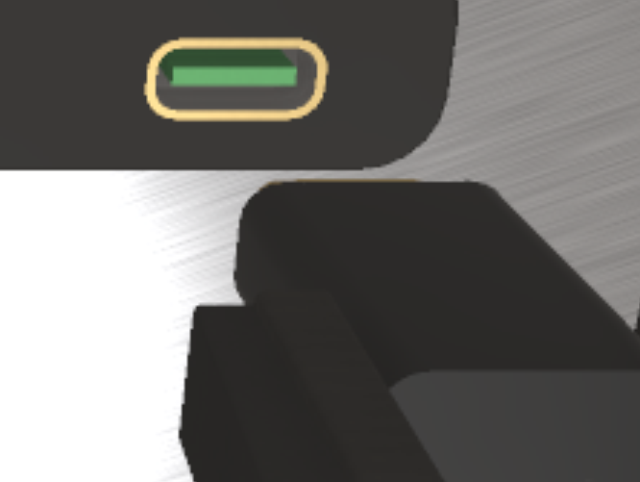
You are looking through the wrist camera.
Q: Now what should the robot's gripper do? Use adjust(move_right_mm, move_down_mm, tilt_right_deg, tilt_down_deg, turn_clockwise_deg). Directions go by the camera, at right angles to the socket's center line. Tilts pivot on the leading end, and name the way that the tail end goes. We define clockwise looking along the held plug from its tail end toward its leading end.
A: adjust(-0.3, 0.1, -1, 0, 0)
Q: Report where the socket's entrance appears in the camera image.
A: (236, 79)
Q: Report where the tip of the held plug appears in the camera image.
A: (341, 211)
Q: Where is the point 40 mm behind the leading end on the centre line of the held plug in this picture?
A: (510, 425)
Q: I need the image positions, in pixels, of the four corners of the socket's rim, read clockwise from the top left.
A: (158, 47), (319, 47), (312, 110), (153, 110)
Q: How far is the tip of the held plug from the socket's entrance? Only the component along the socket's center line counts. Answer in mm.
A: 36.5 mm
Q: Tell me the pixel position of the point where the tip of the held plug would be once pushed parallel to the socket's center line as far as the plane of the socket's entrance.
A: (238, 78)
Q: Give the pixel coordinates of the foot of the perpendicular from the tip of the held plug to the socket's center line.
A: (338, 212)
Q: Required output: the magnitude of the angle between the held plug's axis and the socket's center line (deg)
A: 1°
